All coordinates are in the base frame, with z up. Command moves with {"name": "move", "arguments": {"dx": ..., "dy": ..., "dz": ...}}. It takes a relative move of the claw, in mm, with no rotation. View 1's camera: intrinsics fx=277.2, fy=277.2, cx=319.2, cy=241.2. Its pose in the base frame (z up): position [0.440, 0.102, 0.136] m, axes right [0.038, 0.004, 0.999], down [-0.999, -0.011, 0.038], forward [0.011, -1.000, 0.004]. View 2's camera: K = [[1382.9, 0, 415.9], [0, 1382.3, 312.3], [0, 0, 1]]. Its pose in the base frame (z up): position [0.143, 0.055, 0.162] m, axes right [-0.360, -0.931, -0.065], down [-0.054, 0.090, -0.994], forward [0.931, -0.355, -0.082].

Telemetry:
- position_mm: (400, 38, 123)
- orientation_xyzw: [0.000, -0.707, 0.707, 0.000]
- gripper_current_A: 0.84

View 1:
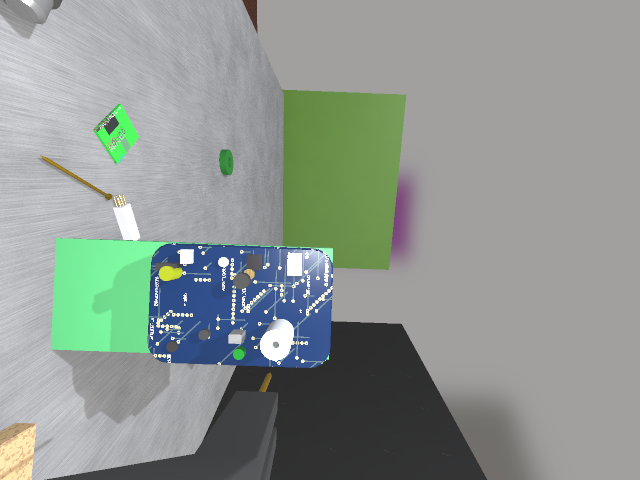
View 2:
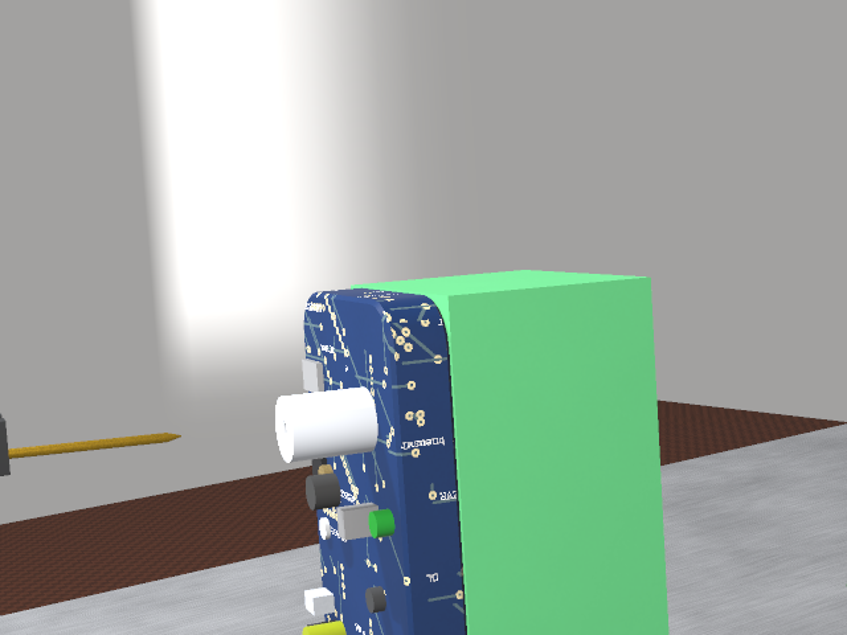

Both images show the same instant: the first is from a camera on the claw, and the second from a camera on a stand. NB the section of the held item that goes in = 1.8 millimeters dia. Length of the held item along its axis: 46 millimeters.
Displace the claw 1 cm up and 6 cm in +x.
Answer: {"name": "move", "arguments": {"dx": 60, "dy": 0, "dz": 10}}
